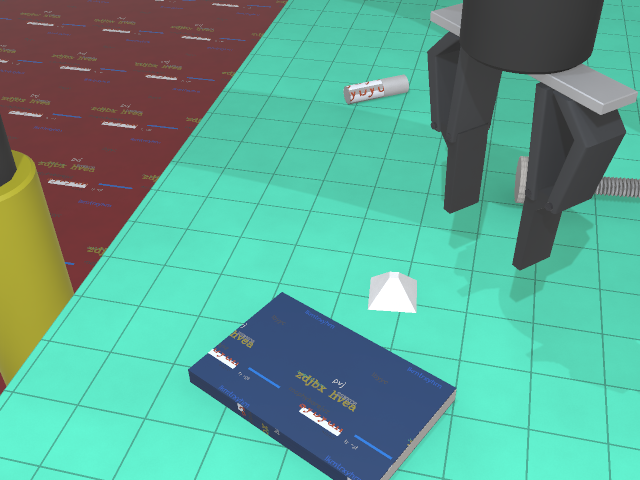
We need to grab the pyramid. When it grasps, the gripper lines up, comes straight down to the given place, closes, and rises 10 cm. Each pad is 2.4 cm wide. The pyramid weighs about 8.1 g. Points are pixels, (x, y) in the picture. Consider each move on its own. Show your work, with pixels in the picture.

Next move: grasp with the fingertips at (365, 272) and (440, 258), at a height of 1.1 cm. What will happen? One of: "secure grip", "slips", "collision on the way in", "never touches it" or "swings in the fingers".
Way in: clear.
The fingers overlap it by 0.7 cm from their tips.
They meet a corner or a slope.
That's too steep for friction to hold.
Answer: slips

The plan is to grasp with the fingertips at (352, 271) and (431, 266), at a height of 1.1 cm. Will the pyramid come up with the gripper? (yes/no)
Way in: clear.
The fingers overlap it by 0.8 cm from their tips.
They meet a corner or a slope.
That's too steep for friction to hold.
Answer: no
